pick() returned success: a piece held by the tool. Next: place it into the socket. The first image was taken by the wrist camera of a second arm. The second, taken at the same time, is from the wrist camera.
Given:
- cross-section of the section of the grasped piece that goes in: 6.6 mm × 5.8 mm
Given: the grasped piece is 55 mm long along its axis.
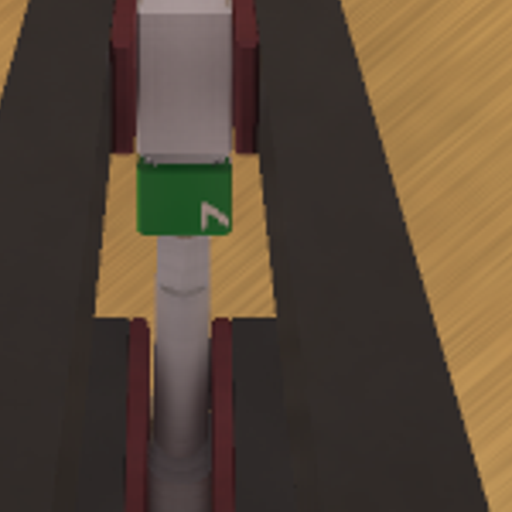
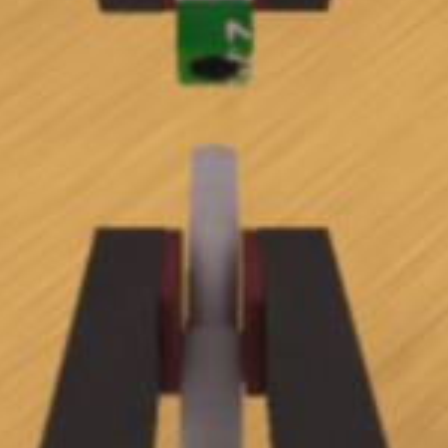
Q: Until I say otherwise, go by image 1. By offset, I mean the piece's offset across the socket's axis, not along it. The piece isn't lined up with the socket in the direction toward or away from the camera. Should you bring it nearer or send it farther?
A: Nearer
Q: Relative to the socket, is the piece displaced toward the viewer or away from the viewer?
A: Away from the viewer
